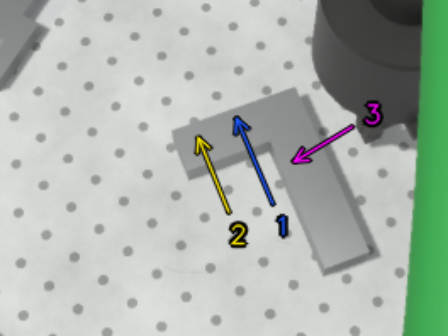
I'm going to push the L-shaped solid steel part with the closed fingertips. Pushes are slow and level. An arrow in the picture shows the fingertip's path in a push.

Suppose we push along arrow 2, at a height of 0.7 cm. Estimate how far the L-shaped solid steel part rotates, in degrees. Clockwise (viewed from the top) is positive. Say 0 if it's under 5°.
22
